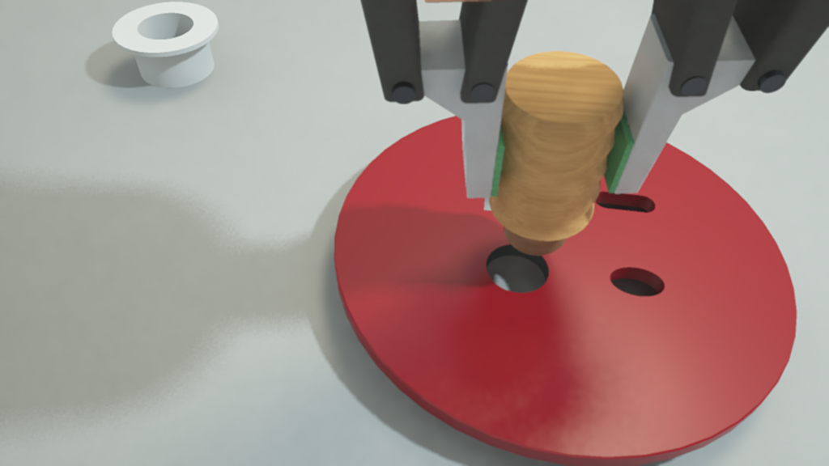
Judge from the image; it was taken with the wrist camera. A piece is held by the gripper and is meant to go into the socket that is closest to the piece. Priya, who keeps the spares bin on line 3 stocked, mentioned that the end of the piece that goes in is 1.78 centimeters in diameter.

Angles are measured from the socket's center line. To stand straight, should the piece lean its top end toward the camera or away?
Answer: away

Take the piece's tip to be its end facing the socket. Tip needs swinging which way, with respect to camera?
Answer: Toward the camera.

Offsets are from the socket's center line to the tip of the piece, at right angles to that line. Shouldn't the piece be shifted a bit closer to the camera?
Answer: Yes

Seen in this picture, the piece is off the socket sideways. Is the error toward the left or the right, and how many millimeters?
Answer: Toward the right, 2 mm

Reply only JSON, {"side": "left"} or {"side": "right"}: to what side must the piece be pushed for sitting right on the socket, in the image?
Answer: {"side": "left"}

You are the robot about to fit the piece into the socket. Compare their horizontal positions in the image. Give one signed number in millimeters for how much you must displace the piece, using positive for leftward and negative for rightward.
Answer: +2 mm

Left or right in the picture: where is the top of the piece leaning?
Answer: Left

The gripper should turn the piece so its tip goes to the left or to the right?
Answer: So the tip goes to the left.
